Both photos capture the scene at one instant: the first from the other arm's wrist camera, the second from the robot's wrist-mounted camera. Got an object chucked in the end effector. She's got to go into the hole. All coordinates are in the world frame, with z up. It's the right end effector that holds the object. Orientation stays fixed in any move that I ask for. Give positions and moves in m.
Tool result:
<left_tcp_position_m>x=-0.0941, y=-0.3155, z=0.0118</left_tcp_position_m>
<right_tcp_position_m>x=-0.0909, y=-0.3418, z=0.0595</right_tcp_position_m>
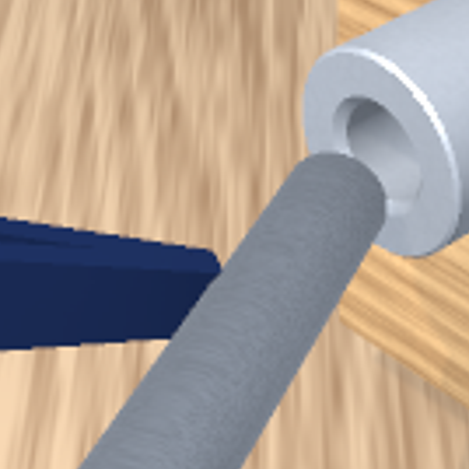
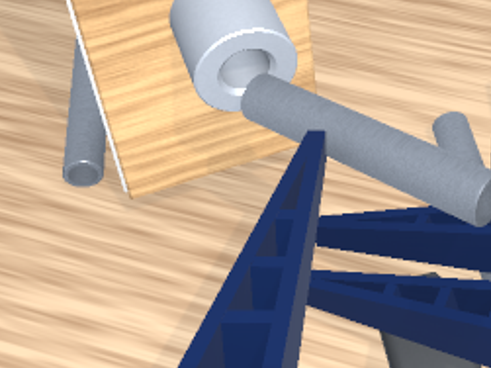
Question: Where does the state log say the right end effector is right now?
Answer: x=-0.0909, y=-0.3418, z=0.0595
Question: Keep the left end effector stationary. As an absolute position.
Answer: x=-0.0941, y=-0.3155, z=0.0118
